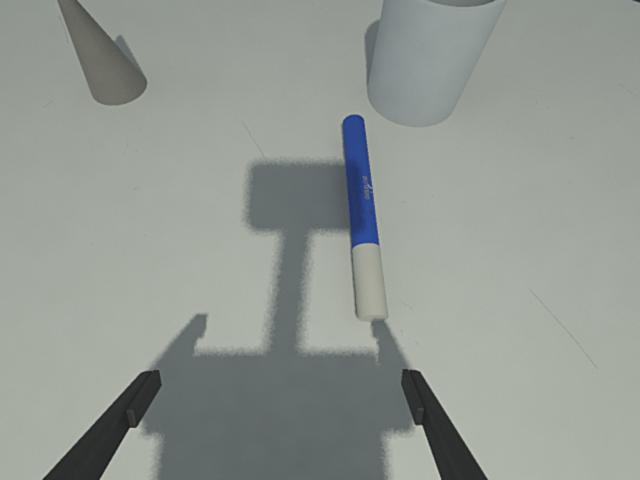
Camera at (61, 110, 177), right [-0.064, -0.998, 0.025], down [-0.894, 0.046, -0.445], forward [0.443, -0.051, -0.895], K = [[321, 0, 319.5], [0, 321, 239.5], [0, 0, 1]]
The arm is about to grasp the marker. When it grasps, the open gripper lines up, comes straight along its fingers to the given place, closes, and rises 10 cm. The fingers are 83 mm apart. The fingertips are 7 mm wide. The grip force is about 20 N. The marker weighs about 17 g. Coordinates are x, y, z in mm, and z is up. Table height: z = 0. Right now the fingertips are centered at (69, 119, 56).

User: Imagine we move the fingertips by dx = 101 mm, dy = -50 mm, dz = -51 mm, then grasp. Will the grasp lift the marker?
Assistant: Yes

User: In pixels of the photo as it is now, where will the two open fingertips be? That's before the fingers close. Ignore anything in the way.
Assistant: (300, 203) and (430, 204)

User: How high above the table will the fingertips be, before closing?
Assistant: 4 mm

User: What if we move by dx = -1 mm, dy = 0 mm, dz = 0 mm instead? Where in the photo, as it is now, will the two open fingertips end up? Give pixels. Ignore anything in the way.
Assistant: (160, 379) and (401, 378)

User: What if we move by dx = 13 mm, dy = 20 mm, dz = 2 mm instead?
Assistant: (107, 339) and (340, 338)
